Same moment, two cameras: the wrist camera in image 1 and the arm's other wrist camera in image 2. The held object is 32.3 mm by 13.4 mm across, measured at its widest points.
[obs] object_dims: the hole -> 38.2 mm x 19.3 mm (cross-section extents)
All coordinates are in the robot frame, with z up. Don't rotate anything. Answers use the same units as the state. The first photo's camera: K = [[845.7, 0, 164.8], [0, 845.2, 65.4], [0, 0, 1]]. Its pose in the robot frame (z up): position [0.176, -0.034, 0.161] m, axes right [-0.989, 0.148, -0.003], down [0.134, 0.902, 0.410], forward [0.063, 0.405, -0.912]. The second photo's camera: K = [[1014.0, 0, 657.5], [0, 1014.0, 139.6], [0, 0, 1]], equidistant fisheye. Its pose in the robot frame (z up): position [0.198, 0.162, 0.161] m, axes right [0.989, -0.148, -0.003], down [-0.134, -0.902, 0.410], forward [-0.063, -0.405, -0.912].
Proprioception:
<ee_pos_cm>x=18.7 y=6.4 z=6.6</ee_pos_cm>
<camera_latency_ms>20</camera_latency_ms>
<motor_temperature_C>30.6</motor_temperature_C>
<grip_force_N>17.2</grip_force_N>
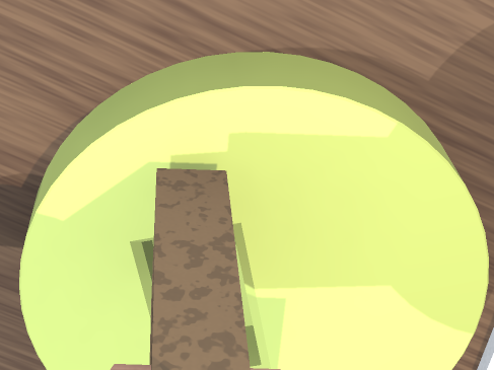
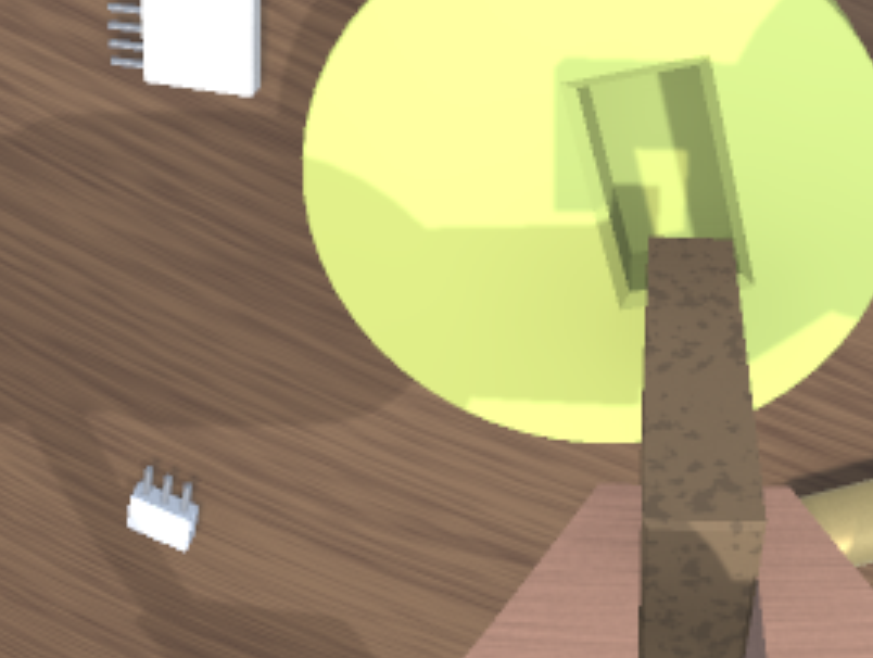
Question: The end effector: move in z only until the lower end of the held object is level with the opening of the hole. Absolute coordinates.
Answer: x=18.7 y=6.4 z=6.2
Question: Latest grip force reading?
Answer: 17.2 N
